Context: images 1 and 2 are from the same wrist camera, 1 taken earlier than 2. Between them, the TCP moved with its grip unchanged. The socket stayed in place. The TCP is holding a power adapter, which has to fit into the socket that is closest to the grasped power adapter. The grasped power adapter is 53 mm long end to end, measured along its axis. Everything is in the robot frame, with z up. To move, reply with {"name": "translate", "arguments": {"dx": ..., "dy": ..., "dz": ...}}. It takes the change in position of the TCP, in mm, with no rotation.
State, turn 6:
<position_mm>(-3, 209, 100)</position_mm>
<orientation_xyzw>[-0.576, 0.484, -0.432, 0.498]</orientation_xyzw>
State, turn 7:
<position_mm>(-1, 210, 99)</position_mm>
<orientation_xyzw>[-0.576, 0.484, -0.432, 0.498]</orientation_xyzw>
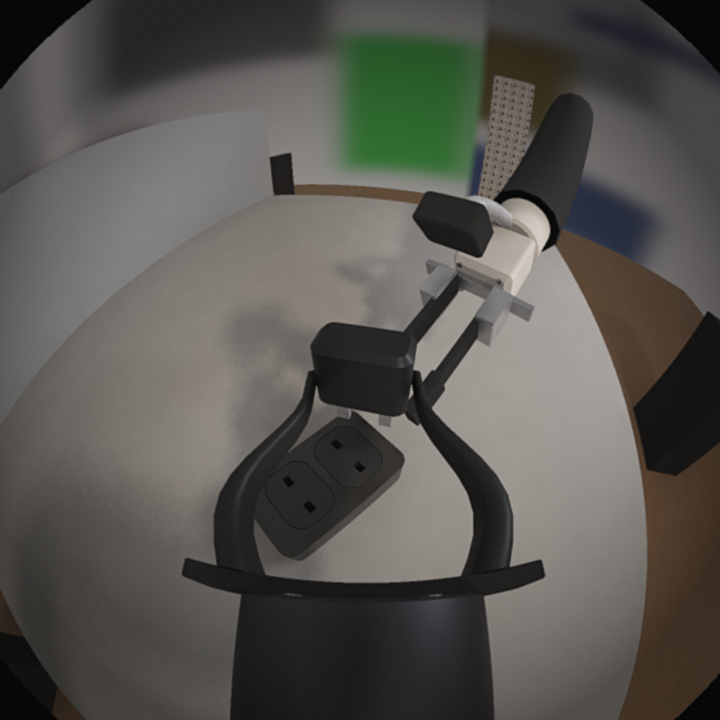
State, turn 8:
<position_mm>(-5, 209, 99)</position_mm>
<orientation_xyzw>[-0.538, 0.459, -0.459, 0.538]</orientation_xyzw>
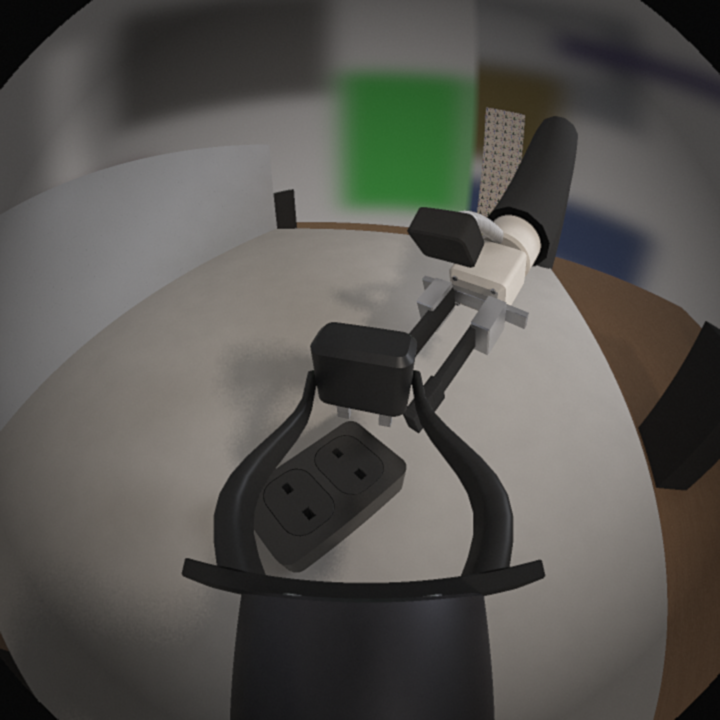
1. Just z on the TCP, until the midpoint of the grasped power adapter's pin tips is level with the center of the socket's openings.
{"name": "translate", "arguments": {"dx": 0, "dy": 0, "dz": -44}}
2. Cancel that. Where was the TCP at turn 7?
(-1, 210, 99)
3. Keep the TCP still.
{"name": "translate", "arguments": {"dx": 0, "dy": 0, "dz": 0}}
